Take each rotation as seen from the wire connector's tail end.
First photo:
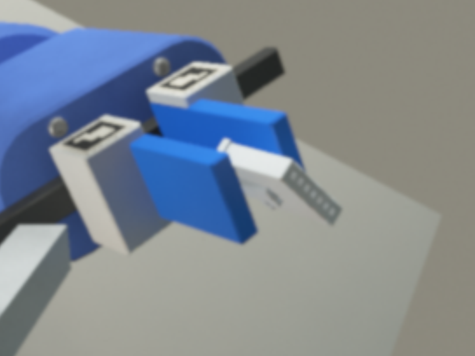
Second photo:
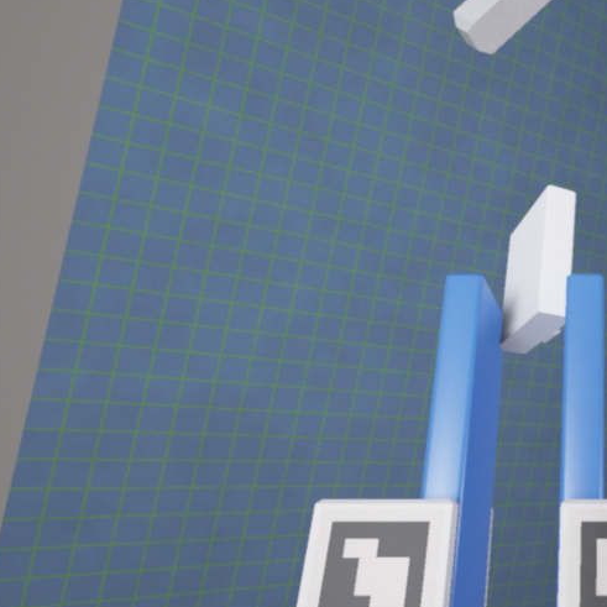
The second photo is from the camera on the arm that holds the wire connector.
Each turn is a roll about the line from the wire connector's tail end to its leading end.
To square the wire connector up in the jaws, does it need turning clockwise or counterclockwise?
counterclockwise

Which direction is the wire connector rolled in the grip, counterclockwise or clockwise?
clockwise
